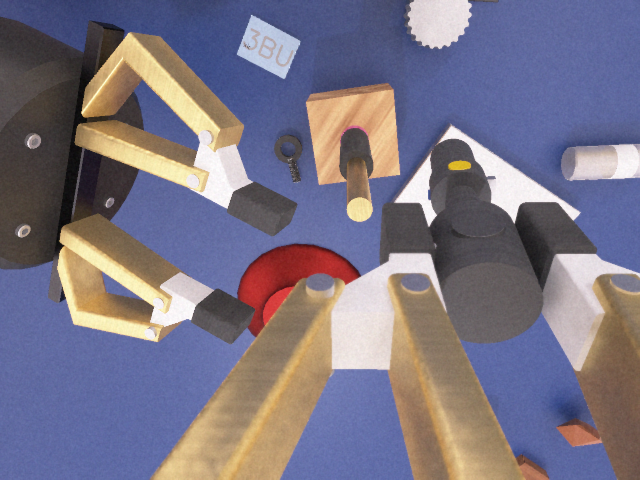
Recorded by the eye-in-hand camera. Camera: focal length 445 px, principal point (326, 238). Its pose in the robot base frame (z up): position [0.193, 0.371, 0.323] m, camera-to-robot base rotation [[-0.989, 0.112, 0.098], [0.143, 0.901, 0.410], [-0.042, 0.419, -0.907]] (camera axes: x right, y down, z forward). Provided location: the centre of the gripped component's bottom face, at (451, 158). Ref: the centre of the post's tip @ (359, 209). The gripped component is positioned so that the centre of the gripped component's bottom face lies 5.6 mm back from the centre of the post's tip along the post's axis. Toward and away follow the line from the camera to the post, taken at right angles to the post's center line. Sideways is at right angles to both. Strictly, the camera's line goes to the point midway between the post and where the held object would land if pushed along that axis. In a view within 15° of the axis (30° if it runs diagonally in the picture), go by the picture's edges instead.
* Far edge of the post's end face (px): (364, 220)
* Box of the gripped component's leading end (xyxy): [430, 138, 472, 176]
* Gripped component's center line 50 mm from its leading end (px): (472, 246)
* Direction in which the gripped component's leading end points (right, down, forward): [0.14, -0.54, 0.83]
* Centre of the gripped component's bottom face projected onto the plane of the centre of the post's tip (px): (447, 153)

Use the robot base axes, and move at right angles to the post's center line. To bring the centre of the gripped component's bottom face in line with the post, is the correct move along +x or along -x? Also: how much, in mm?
+x, 30 mm

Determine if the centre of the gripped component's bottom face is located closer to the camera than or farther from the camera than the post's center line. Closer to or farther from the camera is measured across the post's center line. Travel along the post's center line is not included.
Closer

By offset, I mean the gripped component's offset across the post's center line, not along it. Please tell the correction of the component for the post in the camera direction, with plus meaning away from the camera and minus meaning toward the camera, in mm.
+7 mm

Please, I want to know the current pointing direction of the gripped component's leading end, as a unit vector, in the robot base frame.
[-0.12, -0.12, -0.99]

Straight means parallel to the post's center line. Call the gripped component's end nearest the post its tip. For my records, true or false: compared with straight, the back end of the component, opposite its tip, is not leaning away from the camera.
False
